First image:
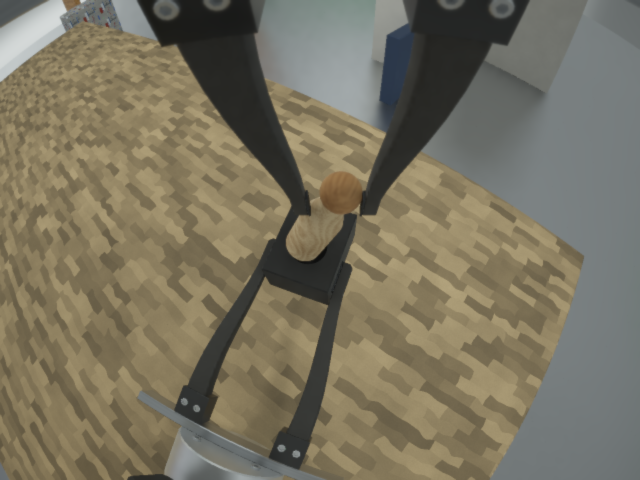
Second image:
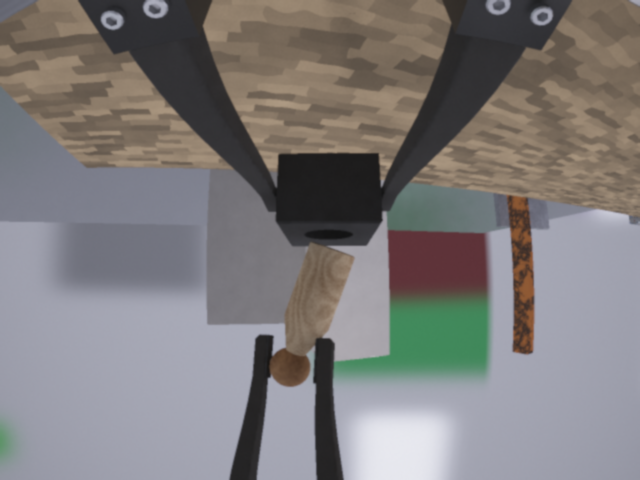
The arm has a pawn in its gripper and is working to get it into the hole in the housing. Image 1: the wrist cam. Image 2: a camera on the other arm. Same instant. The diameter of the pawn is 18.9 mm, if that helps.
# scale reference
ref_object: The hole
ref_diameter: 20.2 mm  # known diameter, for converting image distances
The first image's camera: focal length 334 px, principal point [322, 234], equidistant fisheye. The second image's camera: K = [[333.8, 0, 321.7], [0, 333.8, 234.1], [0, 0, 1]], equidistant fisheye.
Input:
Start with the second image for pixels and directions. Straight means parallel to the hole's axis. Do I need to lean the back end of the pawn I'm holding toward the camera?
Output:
Yes.

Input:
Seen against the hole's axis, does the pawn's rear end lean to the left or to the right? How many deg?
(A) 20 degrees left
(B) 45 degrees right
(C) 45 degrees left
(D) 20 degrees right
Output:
A

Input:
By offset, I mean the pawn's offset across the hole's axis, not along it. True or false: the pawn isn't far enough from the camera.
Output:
True

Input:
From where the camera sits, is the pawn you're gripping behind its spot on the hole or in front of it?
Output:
In front

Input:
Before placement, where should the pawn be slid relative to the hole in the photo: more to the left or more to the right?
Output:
It should be slid more to the left.
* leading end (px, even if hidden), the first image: [303, 244]
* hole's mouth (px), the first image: [308, 246]
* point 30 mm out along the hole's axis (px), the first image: [304, 220]
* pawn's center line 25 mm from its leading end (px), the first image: [318, 223]
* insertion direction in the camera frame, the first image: [0.03, 0.44, 0.90]
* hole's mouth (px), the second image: [328, 235]
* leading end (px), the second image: [332, 249]
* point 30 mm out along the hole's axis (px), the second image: [328, 309]
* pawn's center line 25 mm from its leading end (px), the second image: [311, 307]
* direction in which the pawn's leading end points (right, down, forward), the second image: [0.34, -0.94, 0.06]
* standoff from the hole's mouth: 6.2 mm
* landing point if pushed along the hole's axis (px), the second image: [332, 233]
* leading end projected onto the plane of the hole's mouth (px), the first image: [304, 249]

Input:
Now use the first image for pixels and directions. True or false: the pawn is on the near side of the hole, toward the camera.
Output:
True

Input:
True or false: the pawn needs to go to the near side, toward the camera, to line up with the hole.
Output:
False
